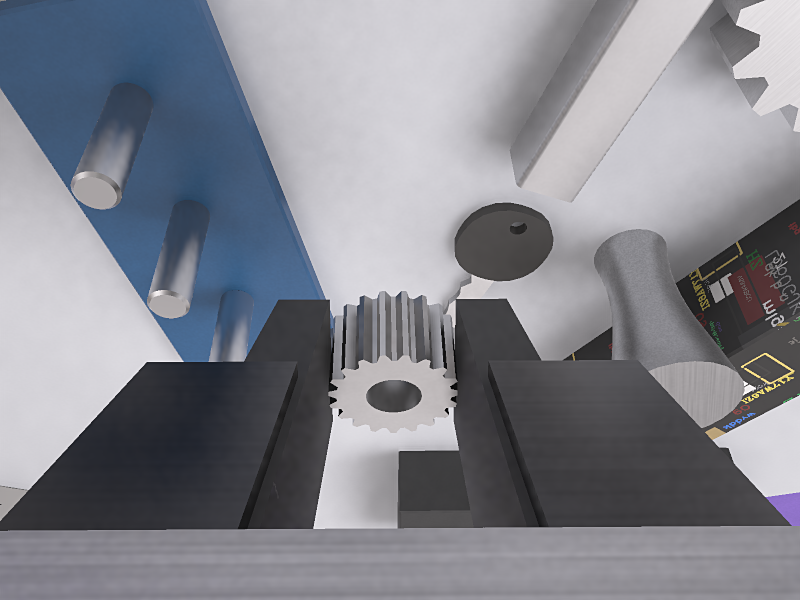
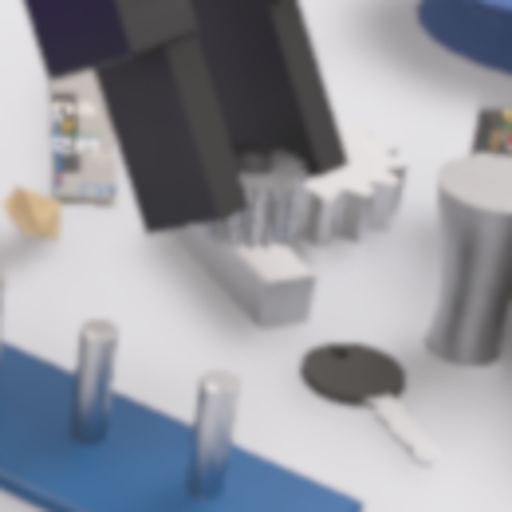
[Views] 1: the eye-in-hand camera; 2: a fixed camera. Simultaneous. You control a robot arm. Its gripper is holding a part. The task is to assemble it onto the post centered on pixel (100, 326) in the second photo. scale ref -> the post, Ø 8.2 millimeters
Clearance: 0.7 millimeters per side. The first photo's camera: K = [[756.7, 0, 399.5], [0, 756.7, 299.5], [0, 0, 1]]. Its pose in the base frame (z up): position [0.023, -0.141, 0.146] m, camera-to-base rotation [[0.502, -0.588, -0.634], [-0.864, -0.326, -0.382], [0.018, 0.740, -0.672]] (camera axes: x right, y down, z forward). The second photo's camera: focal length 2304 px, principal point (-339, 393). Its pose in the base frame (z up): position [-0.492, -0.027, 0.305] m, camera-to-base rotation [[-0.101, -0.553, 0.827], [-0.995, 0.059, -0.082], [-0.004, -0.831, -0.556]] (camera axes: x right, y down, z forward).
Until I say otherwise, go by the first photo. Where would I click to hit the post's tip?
(167, 306)

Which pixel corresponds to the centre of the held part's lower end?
(392, 333)

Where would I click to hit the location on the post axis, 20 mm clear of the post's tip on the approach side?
(146, 390)

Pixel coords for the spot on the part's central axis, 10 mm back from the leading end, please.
(393, 376)

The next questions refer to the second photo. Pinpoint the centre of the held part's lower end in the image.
(242, 223)

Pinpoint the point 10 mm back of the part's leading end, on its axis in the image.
(248, 183)

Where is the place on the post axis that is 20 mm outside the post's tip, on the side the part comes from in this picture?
(110, 244)

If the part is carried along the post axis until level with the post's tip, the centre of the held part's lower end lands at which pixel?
(236, 260)

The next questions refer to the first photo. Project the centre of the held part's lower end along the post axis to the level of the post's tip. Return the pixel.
(392, 297)

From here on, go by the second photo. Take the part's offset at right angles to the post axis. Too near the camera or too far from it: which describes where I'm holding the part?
Too far from it.

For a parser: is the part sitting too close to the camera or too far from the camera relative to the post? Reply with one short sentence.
It is too far from the camera.

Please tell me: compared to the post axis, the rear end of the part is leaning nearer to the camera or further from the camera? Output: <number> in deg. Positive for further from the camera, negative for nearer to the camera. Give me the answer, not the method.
0
